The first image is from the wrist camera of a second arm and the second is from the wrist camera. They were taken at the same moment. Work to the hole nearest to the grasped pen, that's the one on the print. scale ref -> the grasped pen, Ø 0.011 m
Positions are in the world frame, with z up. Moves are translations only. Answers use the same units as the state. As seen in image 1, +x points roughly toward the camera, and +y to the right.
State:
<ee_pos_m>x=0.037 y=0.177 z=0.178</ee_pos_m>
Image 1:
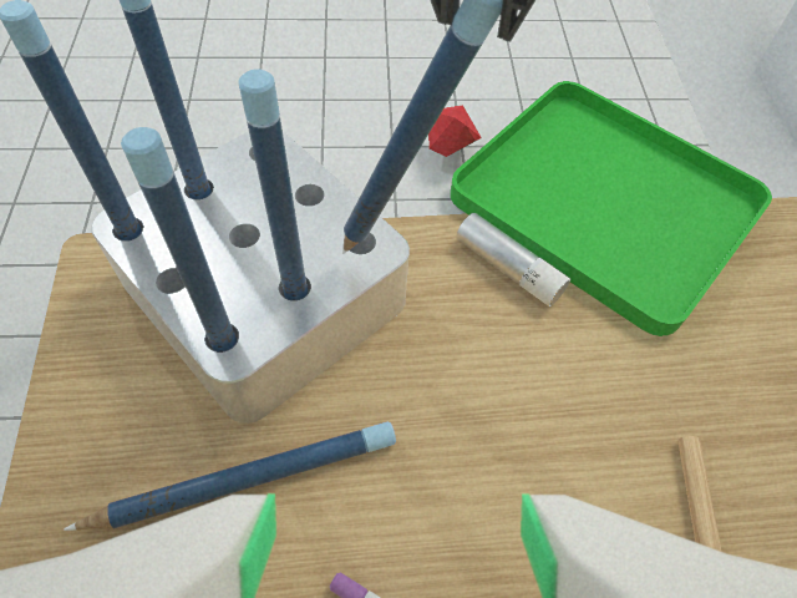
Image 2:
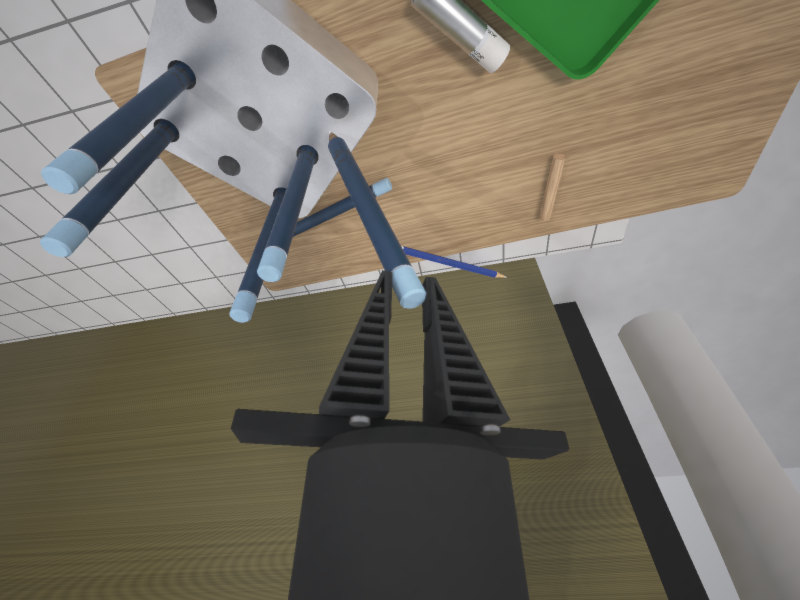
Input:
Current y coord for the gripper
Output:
0.177

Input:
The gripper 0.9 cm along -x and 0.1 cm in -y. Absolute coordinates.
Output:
x=0.028 y=0.176 z=0.178
